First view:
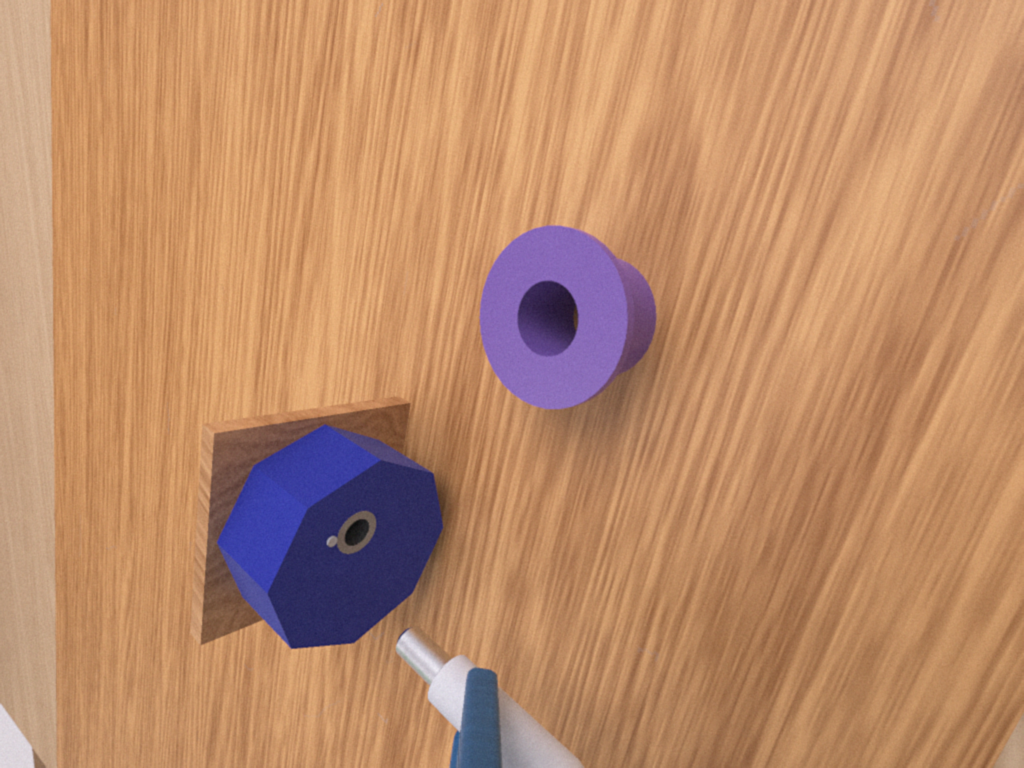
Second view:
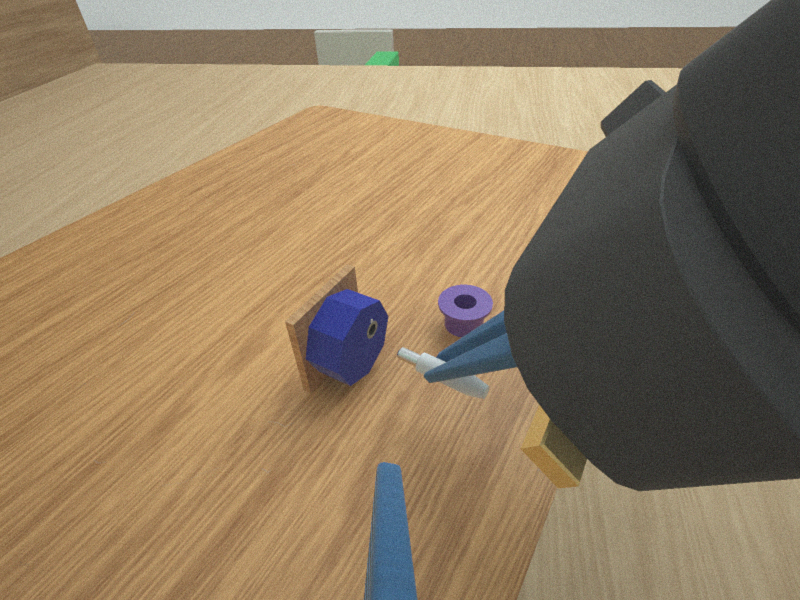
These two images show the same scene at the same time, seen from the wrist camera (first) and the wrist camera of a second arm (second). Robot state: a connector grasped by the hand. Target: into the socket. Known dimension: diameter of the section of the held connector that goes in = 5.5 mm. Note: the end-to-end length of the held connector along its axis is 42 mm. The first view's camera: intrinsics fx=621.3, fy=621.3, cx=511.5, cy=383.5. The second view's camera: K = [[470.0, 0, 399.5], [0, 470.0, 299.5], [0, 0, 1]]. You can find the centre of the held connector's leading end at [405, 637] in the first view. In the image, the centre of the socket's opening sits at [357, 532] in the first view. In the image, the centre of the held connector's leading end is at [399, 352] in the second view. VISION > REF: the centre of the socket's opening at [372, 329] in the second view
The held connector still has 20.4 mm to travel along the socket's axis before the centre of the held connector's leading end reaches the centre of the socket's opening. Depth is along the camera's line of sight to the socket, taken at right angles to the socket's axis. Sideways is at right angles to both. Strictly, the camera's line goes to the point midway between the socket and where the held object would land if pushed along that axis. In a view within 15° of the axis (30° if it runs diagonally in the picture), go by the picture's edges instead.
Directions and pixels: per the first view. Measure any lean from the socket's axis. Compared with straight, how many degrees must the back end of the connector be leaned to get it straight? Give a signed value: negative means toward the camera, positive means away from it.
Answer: -3°

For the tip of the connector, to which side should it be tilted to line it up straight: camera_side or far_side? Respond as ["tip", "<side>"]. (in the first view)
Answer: ["tip", "far_side"]

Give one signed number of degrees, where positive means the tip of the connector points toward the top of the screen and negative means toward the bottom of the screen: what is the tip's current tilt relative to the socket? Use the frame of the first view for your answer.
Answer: 3

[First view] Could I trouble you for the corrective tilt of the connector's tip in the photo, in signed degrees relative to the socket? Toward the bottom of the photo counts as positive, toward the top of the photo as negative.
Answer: +3°

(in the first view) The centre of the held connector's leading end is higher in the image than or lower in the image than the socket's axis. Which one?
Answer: lower

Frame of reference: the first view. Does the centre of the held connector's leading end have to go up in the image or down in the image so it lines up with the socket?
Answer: up
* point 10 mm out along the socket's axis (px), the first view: [389, 557]
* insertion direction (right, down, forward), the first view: [-0.74, -0.32, 0.58]
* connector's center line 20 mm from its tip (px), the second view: [439, 370]
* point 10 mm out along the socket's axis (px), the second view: [390, 336]
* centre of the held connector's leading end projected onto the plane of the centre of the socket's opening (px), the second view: [361, 336]
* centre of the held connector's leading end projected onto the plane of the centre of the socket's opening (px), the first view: [337, 577]

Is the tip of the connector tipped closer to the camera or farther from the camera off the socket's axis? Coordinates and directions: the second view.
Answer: farther
